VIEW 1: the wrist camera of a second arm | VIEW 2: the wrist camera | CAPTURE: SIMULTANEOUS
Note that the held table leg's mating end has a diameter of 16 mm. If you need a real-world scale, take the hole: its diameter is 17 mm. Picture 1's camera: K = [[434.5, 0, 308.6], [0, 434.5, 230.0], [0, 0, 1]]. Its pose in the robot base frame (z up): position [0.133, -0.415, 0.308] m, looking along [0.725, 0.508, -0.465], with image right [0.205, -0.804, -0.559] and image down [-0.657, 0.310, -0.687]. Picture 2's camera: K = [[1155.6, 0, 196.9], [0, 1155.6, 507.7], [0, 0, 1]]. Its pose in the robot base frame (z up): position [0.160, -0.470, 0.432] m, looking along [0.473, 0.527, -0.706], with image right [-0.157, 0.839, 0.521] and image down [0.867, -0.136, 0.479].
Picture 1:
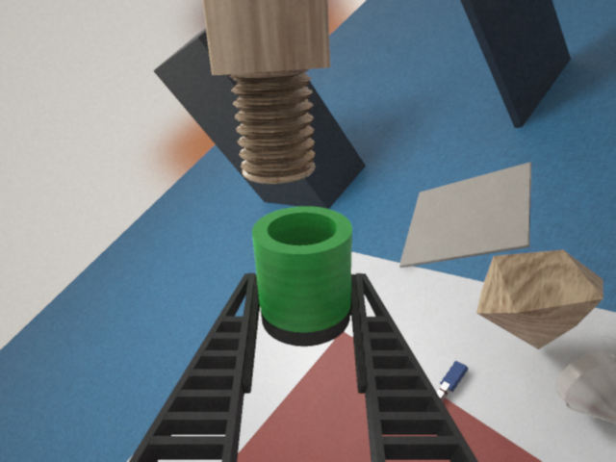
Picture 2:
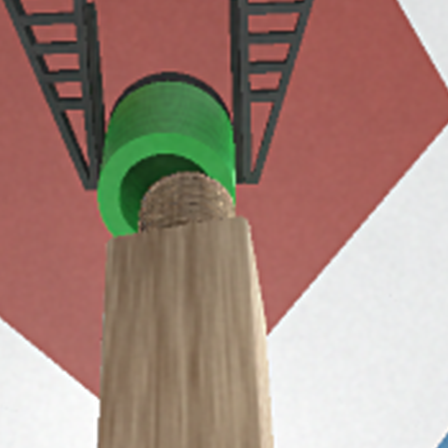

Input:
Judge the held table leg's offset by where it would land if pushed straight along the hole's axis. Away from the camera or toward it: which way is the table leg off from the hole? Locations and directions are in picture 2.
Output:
toward

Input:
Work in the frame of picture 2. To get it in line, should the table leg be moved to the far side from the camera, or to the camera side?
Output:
To the far side from the camera, 5.9 mm.

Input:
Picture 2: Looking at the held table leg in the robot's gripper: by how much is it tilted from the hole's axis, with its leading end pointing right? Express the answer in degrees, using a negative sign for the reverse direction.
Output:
-1

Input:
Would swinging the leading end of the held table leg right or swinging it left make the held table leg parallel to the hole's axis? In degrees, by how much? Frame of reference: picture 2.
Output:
1° right

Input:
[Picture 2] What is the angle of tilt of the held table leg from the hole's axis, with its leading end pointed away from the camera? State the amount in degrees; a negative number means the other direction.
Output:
-2

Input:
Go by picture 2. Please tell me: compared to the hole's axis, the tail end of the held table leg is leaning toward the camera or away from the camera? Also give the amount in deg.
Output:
2° away
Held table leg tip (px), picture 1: (278, 171)
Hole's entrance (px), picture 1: (302, 227)
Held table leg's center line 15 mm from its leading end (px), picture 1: (272, 99)
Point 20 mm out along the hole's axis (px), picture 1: (298, 148)
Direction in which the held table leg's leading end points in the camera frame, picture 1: [0.05, 0.89, 0.45]
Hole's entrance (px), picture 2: (166, 199)
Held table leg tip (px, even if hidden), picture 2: (187, 214)
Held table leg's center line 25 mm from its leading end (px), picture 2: (188, 301)
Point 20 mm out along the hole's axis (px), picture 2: (163, 256)
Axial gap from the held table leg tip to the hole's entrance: 16.7 mm
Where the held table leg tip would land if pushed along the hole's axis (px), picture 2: (189, 169)
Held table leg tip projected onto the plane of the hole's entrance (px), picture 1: (283, 239)
